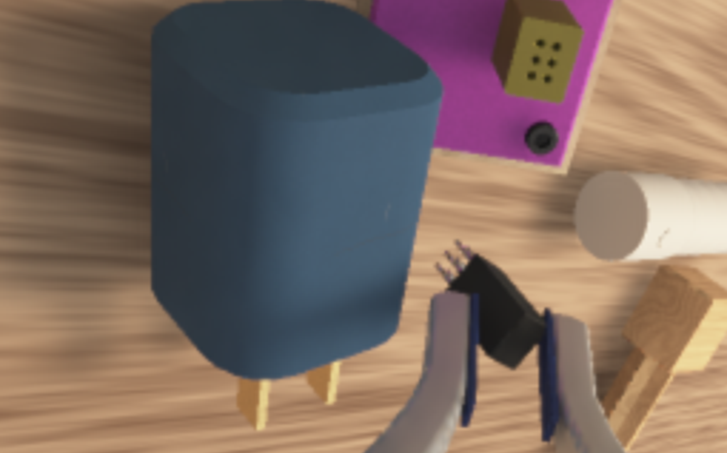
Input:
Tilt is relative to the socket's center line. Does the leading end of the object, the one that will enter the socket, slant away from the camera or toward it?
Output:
toward
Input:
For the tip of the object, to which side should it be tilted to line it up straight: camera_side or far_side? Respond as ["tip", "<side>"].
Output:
["tip", "far_side"]
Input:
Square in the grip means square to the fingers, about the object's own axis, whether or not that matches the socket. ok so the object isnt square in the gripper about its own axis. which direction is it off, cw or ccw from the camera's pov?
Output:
cw
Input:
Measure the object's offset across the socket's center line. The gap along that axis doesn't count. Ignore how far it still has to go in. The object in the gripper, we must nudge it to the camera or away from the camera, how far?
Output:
To the camera, 26 mm.
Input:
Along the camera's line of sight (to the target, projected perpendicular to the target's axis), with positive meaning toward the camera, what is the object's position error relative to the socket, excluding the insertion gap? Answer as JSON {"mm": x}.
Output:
{"mm": -26}
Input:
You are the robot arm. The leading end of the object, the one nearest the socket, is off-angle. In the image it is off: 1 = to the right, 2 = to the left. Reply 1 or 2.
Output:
2
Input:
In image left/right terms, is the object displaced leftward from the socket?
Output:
Yes
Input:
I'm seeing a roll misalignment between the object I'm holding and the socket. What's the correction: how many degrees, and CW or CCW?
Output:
30° CCW
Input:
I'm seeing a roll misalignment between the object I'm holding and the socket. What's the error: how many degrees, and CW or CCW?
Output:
30° CW
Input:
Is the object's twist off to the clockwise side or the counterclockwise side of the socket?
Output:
clockwise
